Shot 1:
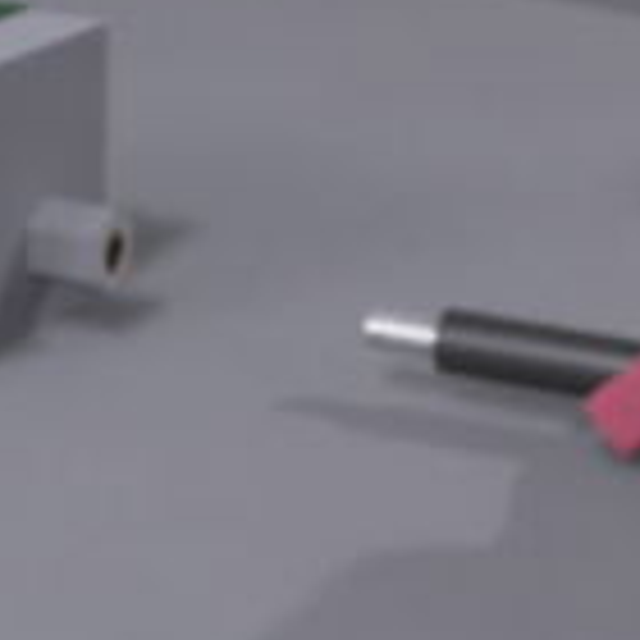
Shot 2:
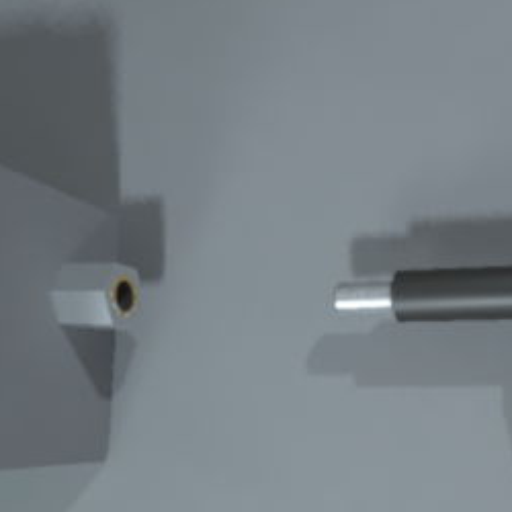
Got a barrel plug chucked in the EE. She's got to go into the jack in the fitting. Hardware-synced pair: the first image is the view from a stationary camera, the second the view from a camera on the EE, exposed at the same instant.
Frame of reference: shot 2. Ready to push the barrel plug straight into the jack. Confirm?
No. Move the barrel plug 4 mm towards the camera. Then push it straight in.
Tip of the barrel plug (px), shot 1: (367, 326)
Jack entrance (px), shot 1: (113, 251)
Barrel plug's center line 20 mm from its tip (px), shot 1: (509, 351)
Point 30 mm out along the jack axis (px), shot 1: (307, 286)
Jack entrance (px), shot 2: (124, 296)
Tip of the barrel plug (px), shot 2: (336, 298)
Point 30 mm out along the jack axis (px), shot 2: (278, 295)
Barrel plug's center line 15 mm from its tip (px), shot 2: (421, 295)
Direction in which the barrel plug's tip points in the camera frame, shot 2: [-0.97, 0.00, 0.25]
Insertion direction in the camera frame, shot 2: [-0.96, -0.03, 0.26]
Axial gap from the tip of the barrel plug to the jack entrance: 39 mm
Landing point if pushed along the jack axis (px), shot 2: (138, 298)
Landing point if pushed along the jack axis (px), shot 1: (113, 280)
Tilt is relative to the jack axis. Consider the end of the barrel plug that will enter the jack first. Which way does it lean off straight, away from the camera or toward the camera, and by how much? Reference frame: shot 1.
Toward the camera, 2°
